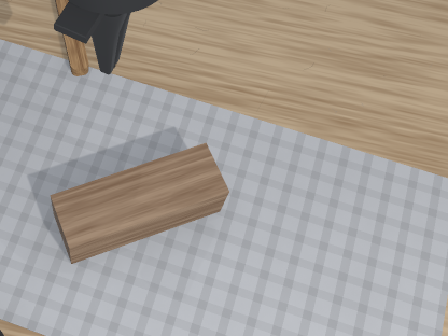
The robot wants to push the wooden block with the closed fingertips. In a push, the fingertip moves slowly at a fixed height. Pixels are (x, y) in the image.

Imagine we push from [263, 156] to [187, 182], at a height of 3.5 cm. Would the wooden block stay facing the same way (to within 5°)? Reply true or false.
true
